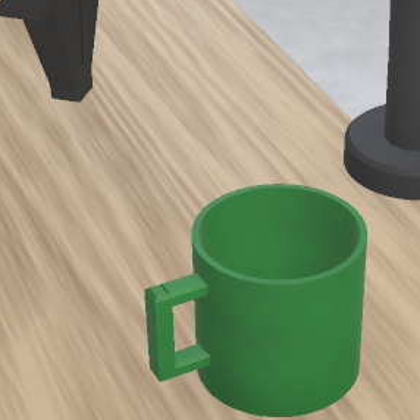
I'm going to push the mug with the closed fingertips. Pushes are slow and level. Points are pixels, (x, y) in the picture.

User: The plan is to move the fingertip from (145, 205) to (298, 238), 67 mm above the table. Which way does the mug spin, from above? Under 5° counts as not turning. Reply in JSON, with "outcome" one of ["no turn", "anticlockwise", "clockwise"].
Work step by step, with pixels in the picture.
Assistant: In the picture, it goes mostly right.
The center of mass is at (268, 313). Projected to the push's height, it's at (268, 261).
The push's line passes above the center of mass.
Pushing right, above the center of mass, turns it clockwise.
Answer: {"outcome": "clockwise"}
